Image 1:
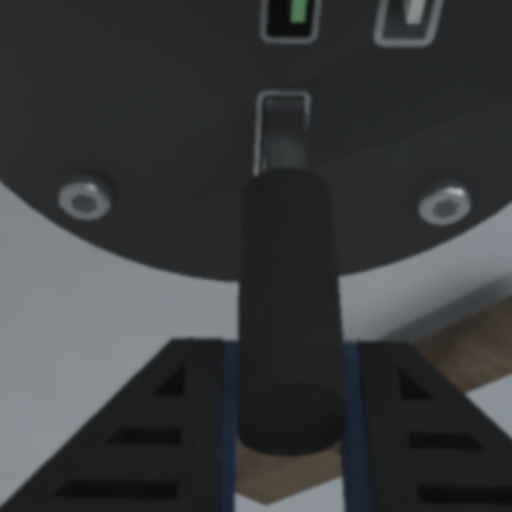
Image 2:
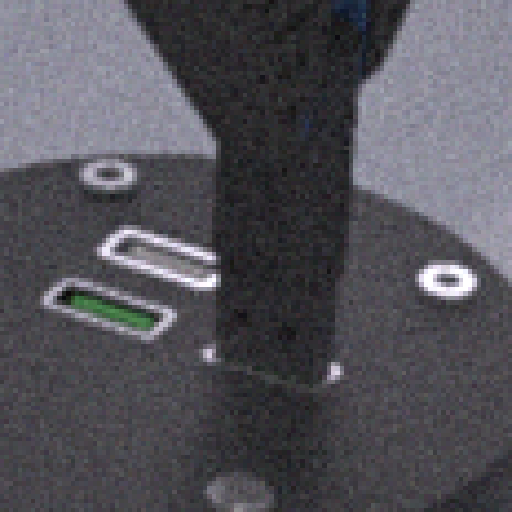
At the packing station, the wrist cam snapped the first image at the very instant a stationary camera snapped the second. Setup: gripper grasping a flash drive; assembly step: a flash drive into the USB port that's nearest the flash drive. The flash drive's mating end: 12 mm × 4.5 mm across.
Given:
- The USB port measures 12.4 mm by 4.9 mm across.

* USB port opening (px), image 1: [280, 137]
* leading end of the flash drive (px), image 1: [282, 138]
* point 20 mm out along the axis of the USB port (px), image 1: [285, 264]
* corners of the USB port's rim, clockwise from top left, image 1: [262, 94], [305, 95], [297, 176], [258, 176]
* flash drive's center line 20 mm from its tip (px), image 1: [286, 266]
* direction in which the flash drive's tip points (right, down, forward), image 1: [0.01, -0.83, 0.56]
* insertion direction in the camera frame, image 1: [0.01, -0.82, 0.57]
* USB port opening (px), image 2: [272, 362]
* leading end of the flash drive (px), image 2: [272, 360]
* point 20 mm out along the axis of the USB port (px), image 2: [281, 196]
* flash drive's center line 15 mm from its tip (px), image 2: [280, 237]
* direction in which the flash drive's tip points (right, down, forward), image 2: [-0.04, 0.83, 0.56]
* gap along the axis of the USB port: 0.2 mm
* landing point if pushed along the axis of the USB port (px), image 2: [272, 361]
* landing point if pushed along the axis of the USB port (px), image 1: [282, 137]
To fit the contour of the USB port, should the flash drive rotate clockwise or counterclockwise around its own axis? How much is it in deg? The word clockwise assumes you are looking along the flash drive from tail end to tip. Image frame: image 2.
0 degrees
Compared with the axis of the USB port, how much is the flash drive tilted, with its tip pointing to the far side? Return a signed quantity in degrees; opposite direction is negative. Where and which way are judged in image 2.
0
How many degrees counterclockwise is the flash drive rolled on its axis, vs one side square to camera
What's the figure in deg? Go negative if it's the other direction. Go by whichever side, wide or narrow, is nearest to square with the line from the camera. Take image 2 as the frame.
-26
